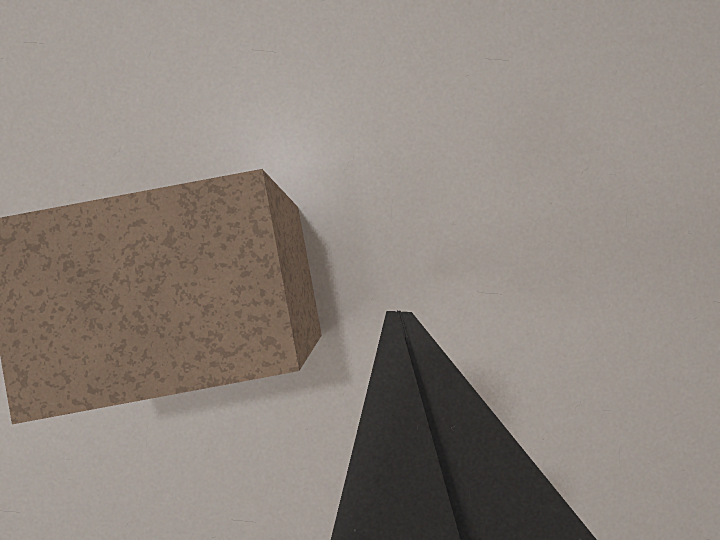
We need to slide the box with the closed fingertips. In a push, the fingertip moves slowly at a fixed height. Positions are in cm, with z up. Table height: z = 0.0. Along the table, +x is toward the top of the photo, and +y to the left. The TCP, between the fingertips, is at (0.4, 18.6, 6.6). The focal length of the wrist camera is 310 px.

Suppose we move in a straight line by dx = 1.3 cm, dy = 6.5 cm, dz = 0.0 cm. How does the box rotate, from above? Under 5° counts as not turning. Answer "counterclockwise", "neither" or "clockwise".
neither

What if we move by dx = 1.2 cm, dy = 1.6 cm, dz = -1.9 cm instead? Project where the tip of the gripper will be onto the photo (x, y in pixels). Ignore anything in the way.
(363, 292)

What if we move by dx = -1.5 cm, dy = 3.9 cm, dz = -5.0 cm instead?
(324, 333)

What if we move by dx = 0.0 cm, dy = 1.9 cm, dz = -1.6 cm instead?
(355, 316)

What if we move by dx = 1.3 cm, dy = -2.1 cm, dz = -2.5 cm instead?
(431, 290)

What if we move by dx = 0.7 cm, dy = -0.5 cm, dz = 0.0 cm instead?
(408, 305)

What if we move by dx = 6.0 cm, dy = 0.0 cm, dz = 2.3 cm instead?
(404, 174)

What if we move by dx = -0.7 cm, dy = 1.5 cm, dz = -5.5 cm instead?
(364, 319)
